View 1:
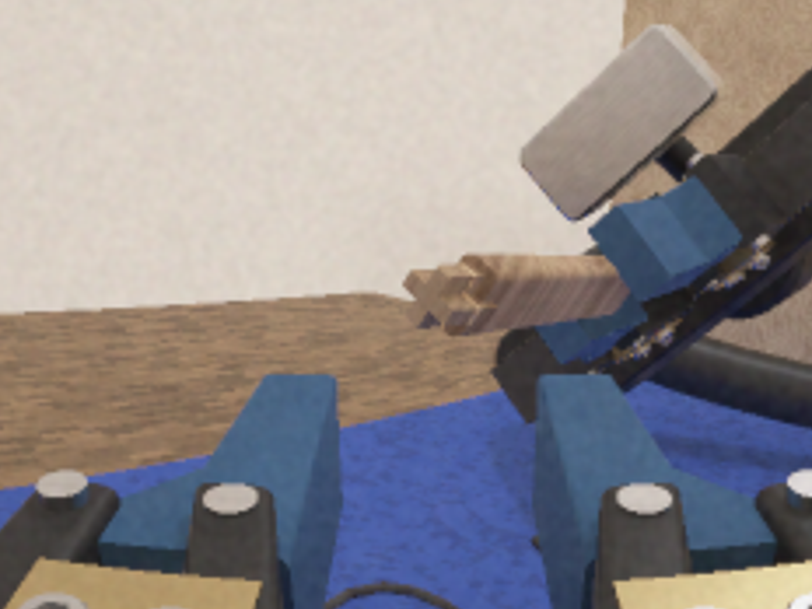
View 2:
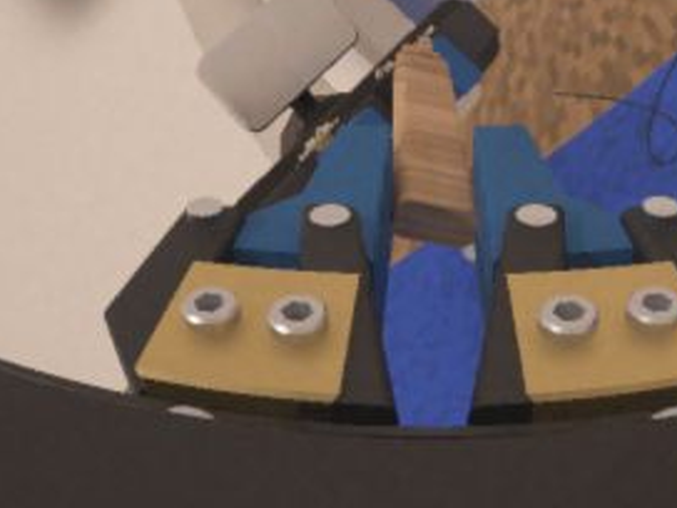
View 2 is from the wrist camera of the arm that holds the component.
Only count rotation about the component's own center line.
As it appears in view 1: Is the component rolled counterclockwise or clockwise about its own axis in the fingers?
Counterclockwise

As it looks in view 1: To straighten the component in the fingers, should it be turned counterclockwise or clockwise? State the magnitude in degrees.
Clockwise, 16°

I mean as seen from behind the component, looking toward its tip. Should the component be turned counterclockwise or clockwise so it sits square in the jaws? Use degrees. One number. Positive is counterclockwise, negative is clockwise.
16
